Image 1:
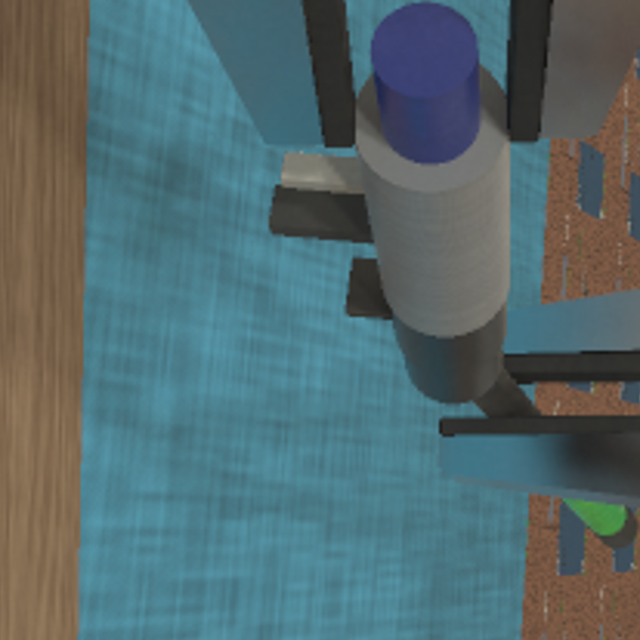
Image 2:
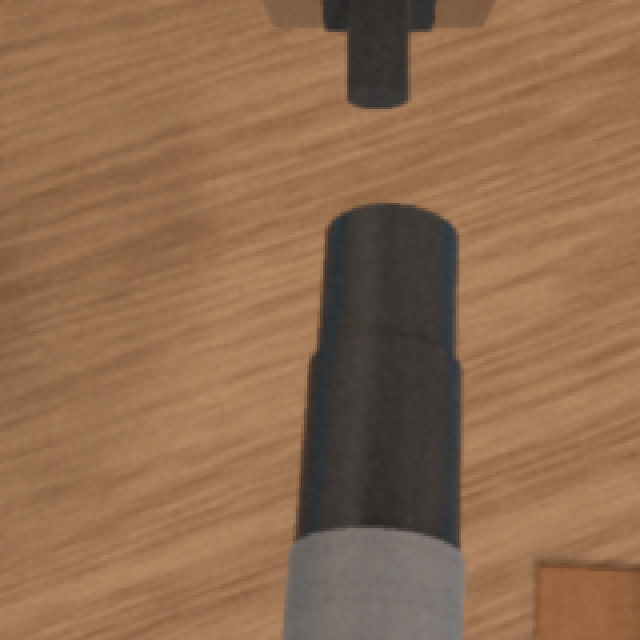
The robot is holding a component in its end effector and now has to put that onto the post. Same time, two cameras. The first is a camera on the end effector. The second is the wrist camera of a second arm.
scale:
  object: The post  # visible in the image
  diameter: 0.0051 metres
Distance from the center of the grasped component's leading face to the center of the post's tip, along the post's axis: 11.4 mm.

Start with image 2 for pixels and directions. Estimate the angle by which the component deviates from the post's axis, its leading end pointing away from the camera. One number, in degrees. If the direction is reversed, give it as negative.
12
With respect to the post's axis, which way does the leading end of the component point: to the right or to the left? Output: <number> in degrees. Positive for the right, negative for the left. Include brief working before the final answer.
Leading end at (392, 234)
20 mm back along its center line: (380, 489)
If it were straight, that would be at (392, 505)
The difference has a component of 12.3 px to the left
At about 14.19 px/mm, that's 12.3 / 14.19 = 0.9 mm
Its rear end leans asin(0.9 / 20) = 3° that way, so its leading end points to the right
Answer: 3
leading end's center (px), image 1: (453, 357)
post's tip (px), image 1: (478, 374)
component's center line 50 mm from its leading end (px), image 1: (435, 164)
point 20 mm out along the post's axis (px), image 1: (432, 323)
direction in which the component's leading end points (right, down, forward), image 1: [0.04, 0.46, 0.89]
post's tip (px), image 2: (378, 98)
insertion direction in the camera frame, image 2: [0.00, -0.90, 0.43]
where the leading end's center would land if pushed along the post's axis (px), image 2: (392, 98)
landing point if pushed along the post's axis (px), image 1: (479, 384)
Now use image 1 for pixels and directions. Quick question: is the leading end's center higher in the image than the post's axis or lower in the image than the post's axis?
lower
